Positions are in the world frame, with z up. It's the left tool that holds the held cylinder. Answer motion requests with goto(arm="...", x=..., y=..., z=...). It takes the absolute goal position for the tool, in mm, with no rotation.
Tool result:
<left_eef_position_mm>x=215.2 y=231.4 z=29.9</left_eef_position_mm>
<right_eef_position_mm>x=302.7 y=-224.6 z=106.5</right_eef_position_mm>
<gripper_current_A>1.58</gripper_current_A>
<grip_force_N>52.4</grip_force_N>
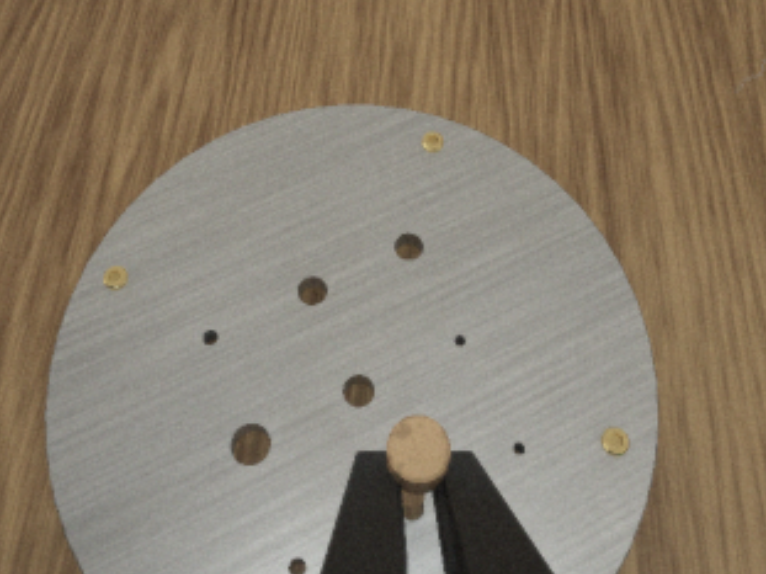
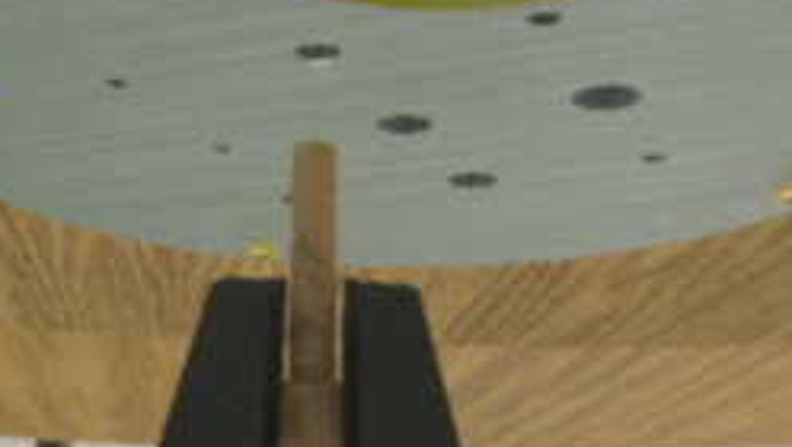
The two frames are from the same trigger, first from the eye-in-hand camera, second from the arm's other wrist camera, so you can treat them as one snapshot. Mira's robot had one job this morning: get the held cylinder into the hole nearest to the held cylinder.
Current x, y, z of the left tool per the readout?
x=215.2 y=231.4 z=29.9

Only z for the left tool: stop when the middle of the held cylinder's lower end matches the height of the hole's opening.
goto(arm="left", x=215.2, y=231.4, z=20.7)

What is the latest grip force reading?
52.4 N
